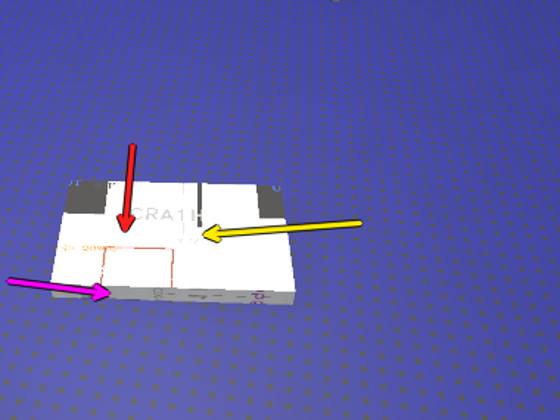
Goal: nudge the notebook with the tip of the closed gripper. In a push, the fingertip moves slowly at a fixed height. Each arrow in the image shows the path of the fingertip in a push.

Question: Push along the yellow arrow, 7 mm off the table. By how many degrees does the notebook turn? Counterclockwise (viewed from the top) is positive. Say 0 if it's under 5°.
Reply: 0
